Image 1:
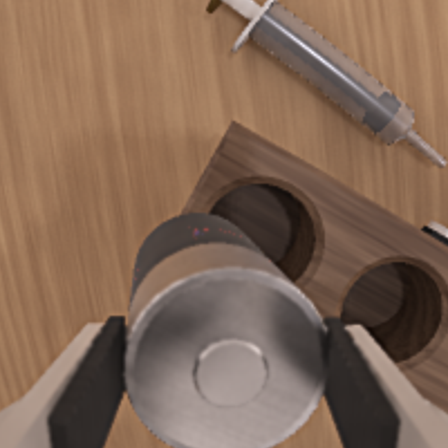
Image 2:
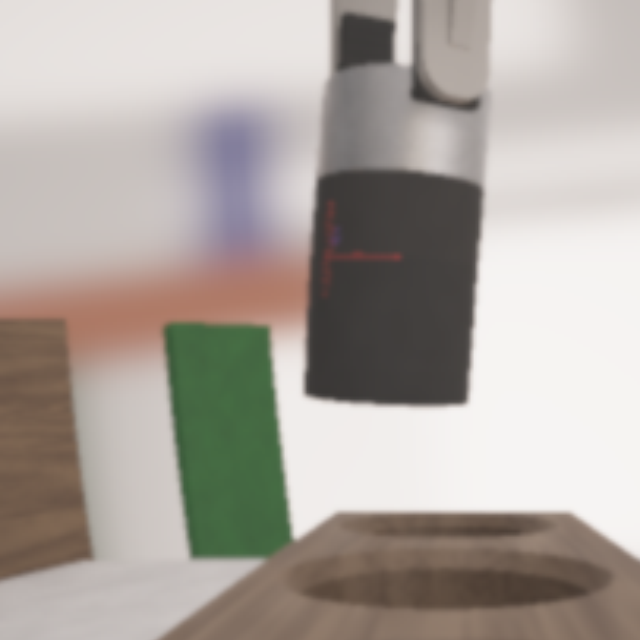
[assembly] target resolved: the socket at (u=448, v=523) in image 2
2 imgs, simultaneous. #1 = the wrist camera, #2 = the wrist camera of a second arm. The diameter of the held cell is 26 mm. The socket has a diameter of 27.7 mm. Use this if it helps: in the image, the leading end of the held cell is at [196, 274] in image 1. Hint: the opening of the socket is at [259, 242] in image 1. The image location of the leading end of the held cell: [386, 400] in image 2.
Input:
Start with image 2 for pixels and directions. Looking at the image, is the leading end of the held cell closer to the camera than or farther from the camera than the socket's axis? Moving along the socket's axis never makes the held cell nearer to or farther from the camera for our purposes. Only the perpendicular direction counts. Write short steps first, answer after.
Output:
Tip at [386, 400], socket at [448, 523]
Gap along the axis ≈ 18.2 mm
Pushed straight in, it lands at [386, 515]
Its miss has a component of 8.1 px farther from the camera
Scale that way ≈ 0.73 px/mm
Offset = 8.1 / 0.73 = 11.1 mm
Answer: Farther
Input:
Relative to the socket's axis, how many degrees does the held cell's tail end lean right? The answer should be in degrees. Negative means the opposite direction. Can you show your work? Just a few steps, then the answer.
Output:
Tip at [386, 400]
50 mm back along its center line: [407, 89]
If it were straight, that would be at [388, 101]
The difference has a component of 20.2 px right
At about 6.35 px/mm, that's 20.2 / 6.35 = 3.2 mm
Its tail end leans asin(3.2 / 50) = 4° that way, so its tip points left
Answer: 4
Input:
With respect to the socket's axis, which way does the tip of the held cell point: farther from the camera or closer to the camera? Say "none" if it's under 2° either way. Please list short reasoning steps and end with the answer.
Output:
Tip at [386, 400]
50 mm back along its center line: [407, 89]
If it were straight, that would be at [388, 101]
The difference has a component of 14.0 px closer to the camera
At about 2.45 px/mm, that's 14.0 / 2.45 = 5.7 mm
Its tail end leans asin(5.7 / 50) = 7° that way, so its tip points farther from the camera
Answer: Farther
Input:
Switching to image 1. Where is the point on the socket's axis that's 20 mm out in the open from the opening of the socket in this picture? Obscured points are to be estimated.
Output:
[264, 260]
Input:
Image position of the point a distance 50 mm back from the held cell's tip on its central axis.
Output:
[230, 371]
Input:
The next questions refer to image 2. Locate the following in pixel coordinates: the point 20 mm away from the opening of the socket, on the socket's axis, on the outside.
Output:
[448, 383]
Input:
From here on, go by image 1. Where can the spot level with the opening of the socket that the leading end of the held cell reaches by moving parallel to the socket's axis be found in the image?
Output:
[200, 256]
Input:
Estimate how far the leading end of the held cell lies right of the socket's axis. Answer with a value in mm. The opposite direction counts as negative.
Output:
-14.0
